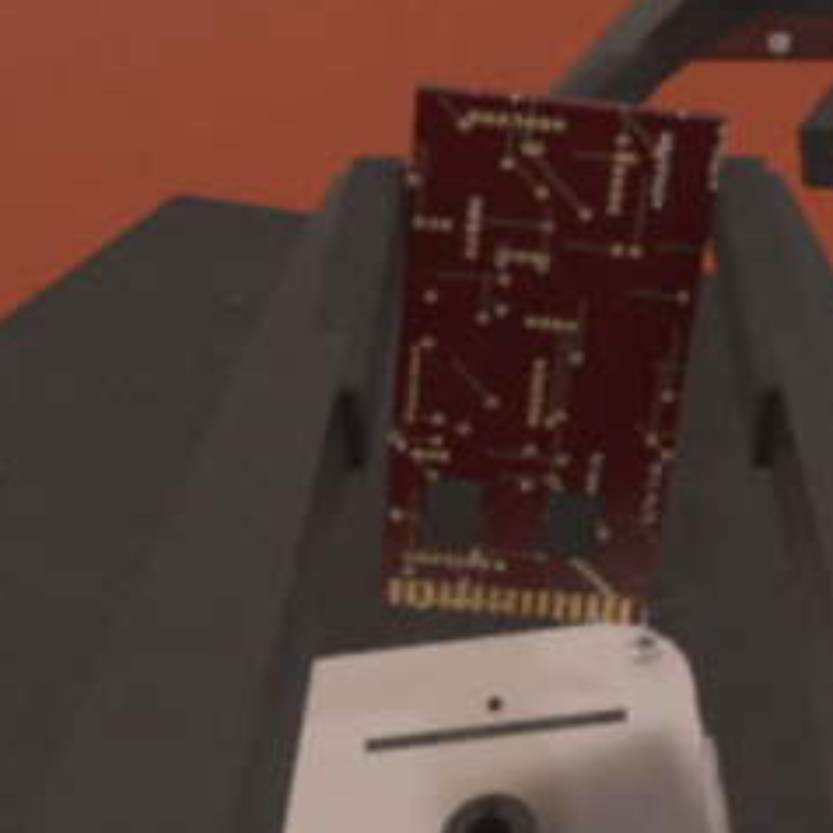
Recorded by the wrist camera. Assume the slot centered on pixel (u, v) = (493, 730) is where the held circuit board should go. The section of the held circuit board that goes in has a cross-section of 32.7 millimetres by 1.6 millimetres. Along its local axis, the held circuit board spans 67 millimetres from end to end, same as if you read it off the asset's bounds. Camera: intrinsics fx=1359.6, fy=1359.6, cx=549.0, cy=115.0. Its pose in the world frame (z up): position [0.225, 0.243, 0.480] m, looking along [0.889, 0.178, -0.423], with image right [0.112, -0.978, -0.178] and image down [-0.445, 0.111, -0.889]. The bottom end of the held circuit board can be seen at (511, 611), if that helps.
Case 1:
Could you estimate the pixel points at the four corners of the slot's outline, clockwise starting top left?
(365, 739), (625, 707), (626, 721), (362, 753)
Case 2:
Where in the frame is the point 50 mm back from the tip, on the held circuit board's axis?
(554, 247)
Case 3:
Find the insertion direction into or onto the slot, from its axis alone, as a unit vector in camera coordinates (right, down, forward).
[0.18, 0.89, 0.42]
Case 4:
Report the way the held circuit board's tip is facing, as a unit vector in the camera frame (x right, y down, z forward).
[-0.10, 0.93, 0.36]
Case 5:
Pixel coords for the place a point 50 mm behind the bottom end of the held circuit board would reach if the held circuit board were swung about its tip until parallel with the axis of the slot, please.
(423, 268)
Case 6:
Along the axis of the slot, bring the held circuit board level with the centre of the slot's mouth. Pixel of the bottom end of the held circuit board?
(533, 693)
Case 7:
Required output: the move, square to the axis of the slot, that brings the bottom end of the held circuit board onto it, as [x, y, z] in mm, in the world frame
[-5.4, 4.3, 0.0]
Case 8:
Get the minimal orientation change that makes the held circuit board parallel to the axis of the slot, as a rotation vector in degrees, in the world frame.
[-16, -6, 0]
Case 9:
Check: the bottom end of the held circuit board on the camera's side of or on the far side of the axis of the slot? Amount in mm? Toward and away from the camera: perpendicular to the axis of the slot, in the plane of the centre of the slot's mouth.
far side, 4 mm
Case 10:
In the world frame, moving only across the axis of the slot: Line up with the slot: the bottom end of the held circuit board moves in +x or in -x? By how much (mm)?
-x, 5 mm
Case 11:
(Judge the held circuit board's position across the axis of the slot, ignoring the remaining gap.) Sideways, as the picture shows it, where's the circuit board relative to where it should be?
Too far right
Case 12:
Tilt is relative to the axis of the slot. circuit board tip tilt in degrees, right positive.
-16.8
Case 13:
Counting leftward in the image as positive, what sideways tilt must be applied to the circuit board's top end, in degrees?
16.8°
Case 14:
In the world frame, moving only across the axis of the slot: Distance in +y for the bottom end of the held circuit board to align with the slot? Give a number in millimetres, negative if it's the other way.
4
